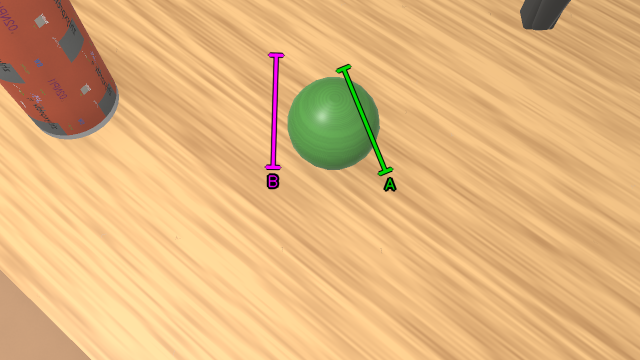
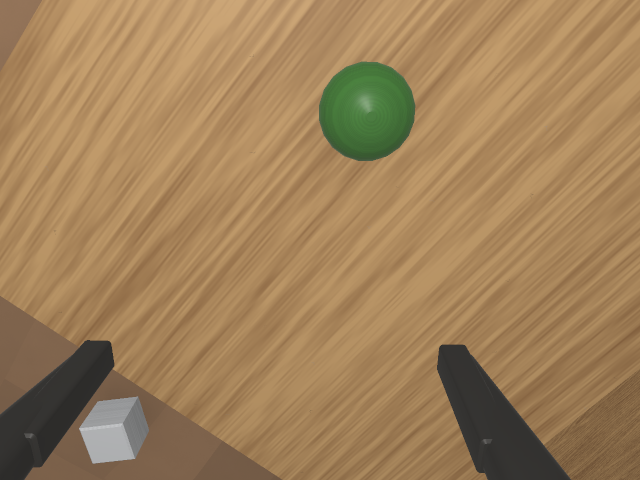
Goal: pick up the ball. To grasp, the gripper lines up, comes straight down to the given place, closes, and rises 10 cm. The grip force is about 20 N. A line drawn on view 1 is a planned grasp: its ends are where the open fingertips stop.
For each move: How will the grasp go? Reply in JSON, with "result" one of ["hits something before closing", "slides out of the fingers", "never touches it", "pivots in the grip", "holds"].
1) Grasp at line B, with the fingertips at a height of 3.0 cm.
{"result": "never touches it"}
